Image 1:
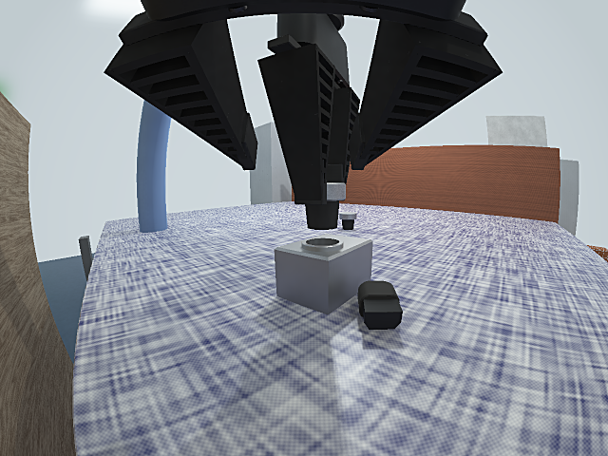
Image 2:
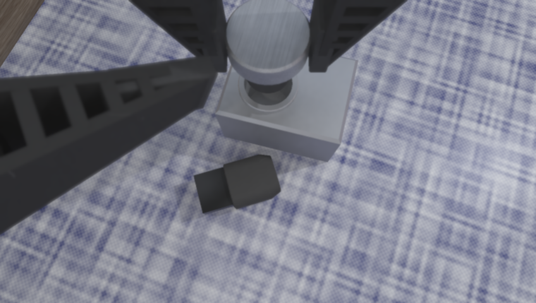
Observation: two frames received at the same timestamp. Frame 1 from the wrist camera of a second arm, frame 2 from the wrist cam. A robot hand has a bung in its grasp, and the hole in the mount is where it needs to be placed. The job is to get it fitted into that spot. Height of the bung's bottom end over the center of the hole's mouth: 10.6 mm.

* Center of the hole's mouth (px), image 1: (322, 241)
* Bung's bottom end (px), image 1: (322, 227)
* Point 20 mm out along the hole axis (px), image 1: (322, 214)
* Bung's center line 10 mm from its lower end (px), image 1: (322, 213)
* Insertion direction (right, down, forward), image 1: [0.02, 0.99, 0.16]
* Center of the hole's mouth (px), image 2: (268, 83)
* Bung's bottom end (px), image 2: (268, 72)
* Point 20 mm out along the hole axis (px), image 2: (268, 62)
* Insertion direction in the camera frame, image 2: [0.00, 0.26, 0.96]
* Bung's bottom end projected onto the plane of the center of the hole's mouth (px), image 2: (268, 83)
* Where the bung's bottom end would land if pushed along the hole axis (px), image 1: (322, 241)
